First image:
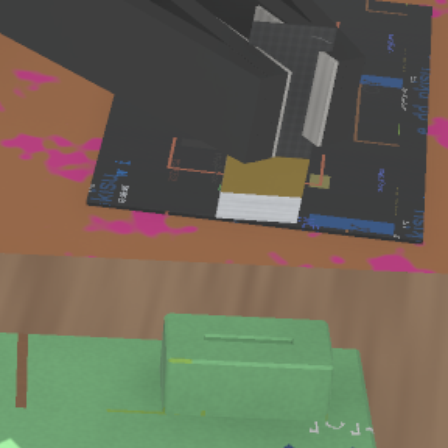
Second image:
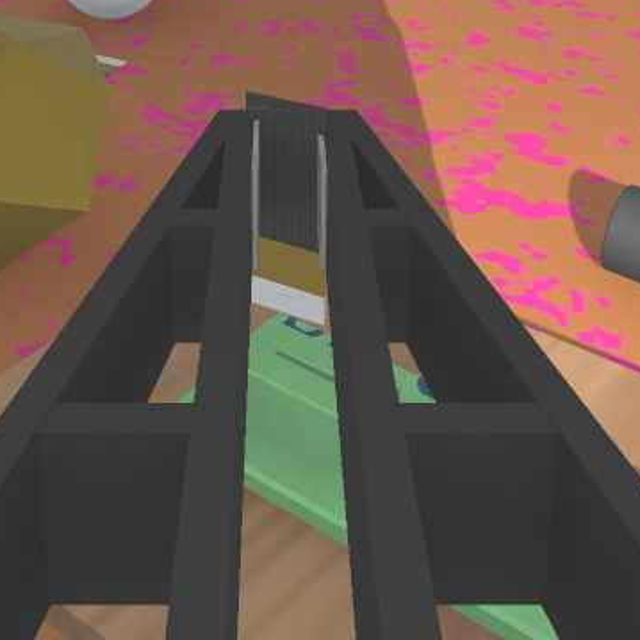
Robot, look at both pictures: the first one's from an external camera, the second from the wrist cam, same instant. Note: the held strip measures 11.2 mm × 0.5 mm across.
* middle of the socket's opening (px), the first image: (248, 339)
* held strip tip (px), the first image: (256, 219)
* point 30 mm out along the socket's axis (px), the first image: (271, 146)
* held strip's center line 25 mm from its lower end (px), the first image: (288, 55)
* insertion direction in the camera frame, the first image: [-0.04, 0.82, 0.56]
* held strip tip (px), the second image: (285, 311)
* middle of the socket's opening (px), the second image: (312, 367)
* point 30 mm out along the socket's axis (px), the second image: (328, 178)
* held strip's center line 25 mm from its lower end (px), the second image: (286, 133)
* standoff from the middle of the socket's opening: 14.0 mm
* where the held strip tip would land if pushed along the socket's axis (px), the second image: (278, 400)
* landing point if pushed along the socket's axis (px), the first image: (246, 306)
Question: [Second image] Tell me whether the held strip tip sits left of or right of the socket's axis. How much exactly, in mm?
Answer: left, 4.2 mm
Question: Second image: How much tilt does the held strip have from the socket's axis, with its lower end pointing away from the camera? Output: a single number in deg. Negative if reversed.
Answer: -2.0
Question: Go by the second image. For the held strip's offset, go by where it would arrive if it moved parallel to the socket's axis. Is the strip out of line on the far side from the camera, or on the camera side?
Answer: On the camera side, 7.1 mm.
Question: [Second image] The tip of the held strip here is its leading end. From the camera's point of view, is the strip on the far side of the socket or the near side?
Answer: The near side
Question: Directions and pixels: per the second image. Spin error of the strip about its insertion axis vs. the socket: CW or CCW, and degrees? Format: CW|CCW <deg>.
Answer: CCW 4.5
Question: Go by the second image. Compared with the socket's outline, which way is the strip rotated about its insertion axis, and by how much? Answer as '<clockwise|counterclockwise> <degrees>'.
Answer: counterclockwise 4.5
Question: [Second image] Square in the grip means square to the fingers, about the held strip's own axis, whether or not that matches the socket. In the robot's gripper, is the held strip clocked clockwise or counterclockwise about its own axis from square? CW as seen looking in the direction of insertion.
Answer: clockwise
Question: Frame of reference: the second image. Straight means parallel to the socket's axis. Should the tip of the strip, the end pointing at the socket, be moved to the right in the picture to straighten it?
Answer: No
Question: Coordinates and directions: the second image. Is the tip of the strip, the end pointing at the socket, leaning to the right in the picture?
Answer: Yes
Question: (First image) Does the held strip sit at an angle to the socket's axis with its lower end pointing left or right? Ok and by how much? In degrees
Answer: left, 4.1 degrees
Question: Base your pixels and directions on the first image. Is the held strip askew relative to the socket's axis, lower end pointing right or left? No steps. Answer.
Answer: left
